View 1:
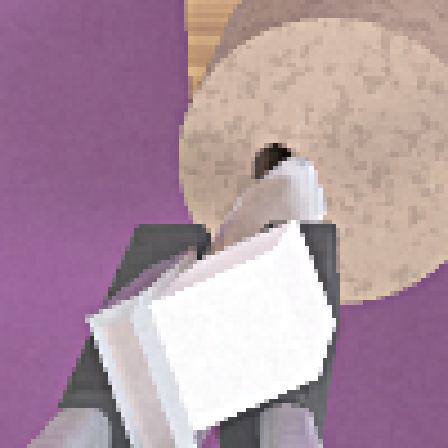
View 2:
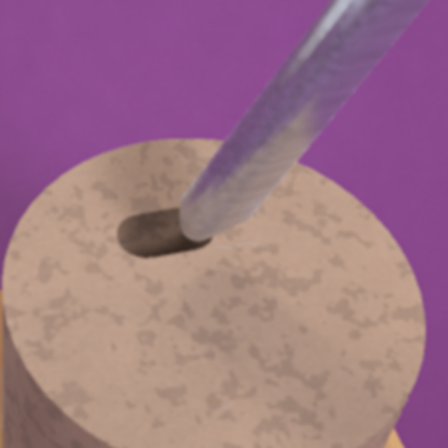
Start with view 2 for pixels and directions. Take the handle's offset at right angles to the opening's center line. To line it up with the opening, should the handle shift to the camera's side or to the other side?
the other side
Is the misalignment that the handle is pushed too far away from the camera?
No
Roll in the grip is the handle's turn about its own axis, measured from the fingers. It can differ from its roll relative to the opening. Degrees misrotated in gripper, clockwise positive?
-22°
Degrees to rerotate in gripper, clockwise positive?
+22°
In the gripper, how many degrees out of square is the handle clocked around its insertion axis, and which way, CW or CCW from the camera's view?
22° CCW
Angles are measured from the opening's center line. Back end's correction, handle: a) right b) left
b
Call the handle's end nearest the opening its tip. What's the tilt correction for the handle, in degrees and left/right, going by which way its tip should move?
21° right
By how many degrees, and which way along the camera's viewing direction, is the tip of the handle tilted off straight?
8° toward the camera
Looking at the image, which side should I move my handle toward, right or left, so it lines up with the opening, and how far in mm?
Left, 4 mm
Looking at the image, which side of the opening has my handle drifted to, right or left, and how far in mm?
Right, 4 mm
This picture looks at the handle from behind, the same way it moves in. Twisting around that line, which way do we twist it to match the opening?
Clockwise.
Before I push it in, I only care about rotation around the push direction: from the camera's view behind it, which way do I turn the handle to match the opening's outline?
Clockwise
